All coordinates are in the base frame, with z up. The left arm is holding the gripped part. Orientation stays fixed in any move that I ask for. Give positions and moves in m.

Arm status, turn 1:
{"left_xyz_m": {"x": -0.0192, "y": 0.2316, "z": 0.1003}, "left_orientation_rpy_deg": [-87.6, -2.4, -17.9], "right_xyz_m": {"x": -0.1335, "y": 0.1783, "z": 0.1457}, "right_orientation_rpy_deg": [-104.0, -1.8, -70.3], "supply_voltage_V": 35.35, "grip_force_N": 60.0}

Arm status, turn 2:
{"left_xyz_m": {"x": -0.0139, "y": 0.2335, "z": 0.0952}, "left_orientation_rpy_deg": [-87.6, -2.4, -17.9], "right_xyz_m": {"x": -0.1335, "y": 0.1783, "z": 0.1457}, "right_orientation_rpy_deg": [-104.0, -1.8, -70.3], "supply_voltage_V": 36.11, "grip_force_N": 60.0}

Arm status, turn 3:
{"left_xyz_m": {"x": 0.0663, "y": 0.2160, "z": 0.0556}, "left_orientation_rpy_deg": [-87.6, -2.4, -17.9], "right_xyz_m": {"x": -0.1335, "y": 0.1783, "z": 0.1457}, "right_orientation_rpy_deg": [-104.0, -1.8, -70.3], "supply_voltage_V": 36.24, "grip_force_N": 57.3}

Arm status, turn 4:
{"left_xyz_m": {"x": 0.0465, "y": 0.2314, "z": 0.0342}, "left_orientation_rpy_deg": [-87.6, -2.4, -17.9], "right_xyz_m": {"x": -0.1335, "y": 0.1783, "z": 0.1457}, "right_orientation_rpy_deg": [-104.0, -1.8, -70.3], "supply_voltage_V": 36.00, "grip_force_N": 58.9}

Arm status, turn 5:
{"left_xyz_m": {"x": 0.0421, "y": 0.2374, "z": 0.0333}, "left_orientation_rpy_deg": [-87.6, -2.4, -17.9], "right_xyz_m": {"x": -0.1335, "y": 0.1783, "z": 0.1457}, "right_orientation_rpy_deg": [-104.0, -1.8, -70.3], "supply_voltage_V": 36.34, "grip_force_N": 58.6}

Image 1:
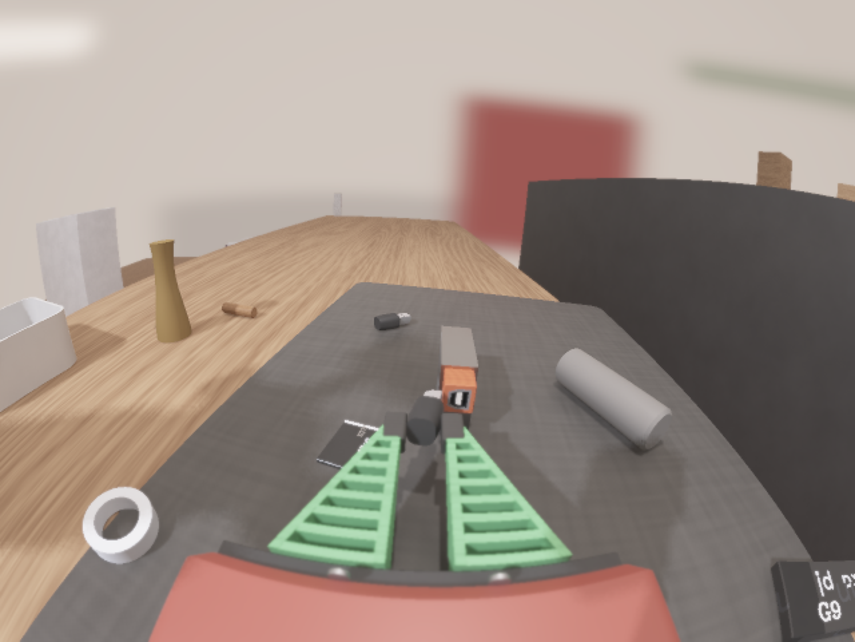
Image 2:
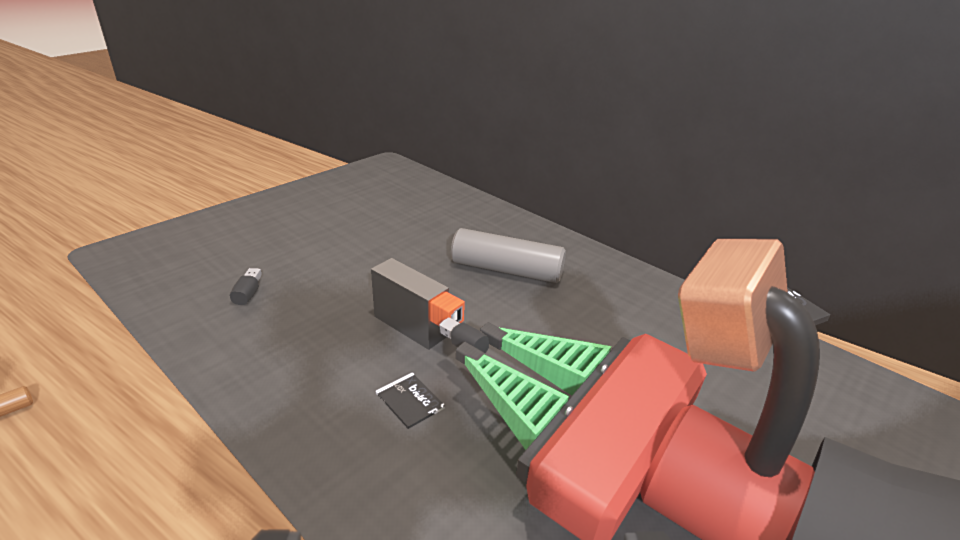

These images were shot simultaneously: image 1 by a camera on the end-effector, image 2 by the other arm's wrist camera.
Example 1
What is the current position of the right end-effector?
{"x": -0.1335, "y": 0.1783, "z": 0.1457}

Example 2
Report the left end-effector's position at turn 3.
{"x": 0.0663, "y": 0.2160, "z": 0.0556}

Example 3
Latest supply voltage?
36.34 V
